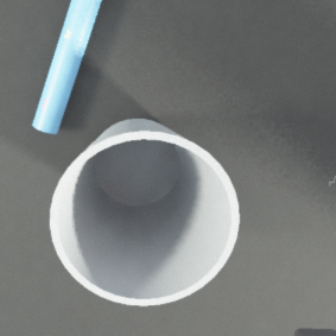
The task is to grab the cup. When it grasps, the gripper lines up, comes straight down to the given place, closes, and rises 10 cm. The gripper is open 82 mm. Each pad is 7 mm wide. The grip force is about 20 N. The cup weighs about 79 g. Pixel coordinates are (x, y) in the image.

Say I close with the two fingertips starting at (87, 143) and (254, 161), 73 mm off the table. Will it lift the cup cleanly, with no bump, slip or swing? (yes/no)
no
